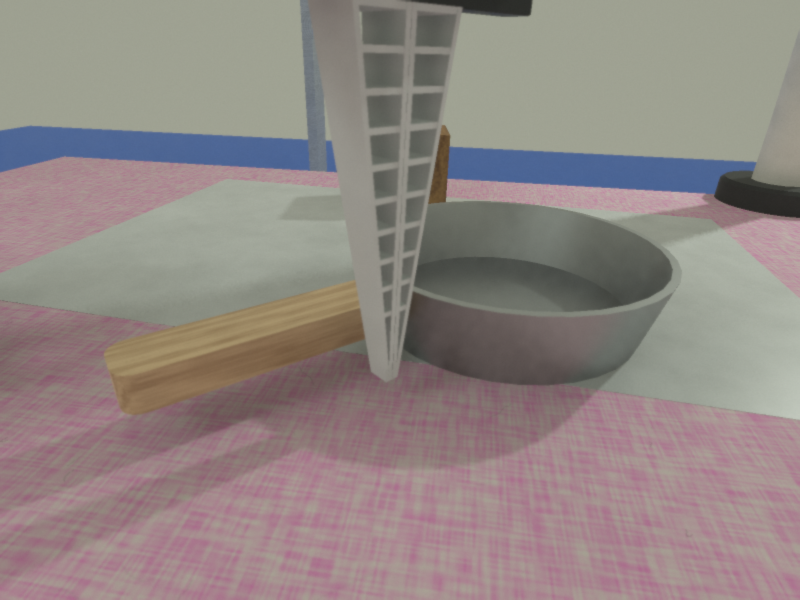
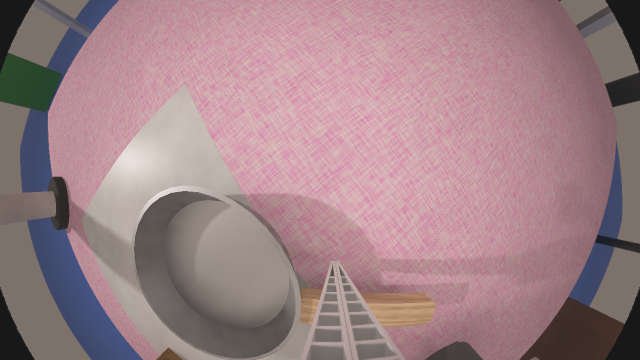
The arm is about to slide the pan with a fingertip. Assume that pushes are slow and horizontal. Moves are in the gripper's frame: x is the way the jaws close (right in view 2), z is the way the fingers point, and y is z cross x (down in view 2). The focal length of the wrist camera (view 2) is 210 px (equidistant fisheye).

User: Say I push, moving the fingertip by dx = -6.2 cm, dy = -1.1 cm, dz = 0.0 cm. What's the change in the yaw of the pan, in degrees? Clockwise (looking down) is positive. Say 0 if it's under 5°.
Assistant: -18
